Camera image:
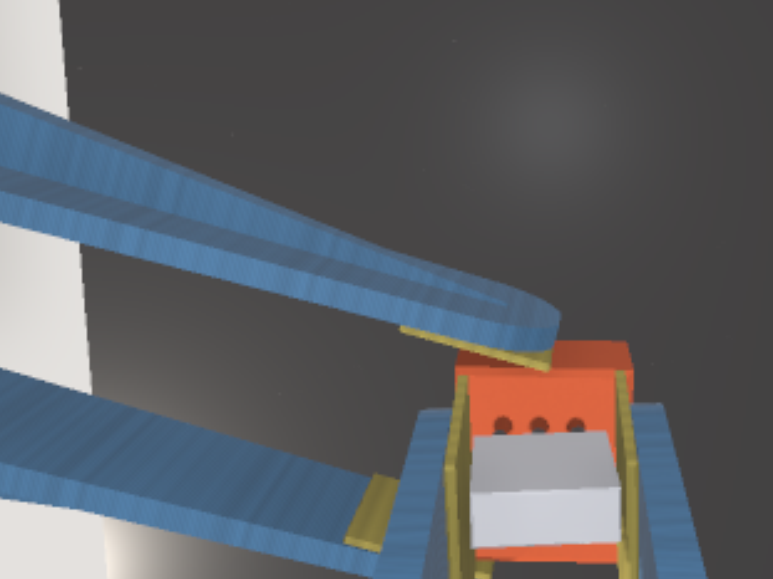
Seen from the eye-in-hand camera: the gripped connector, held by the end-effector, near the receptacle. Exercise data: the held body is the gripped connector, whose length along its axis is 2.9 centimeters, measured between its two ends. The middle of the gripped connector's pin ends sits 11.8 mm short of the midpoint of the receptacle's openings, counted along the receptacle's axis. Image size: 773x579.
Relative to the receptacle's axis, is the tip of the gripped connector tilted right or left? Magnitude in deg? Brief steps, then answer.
Tip at (538, 435)
20 mm back along its center line: (543, 489)
If it were straight, that would be at (538, 495)
The difference has a component of 5.2 px right
At about 8.78 px/mm, that's 5.2 / 8.78 = 0.6 mm
Its rear end leans asin(0.6 / 20) = 2° that way, so its tip points left
=> 2° left
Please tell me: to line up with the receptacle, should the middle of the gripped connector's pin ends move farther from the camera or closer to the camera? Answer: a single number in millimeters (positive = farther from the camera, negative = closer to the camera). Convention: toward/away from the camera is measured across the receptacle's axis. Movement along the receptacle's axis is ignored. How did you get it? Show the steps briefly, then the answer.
Tip at (538, 435), receptacle at (539, 427)
Gap along the axis ≈ 11.8 mm
Pushed straight in, it lands at (539, 406)
Its miss has a component of 20.7 px closer to the camera
Scale that way ≈ 6.96 px/mm
Offset = 20.7 / 6.96 = 3.0 mm
=> +3.0
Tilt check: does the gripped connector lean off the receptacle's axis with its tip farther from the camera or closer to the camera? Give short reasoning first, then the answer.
Tip at (538, 435)
20 mm back along its center line: (543, 489)
If it were straight, that would be at (538, 495)
The difference has a component of 5.4 px closer to the camera
At about 8.44 px/mm, that's 5.4 / 8.44 = 0.6 mm
Its rear end leans asin(0.6 / 20) = 2° that way, so its tip points farther from the camera
=> Farther
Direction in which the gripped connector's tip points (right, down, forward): [-0.05, -0.08, 1.00]
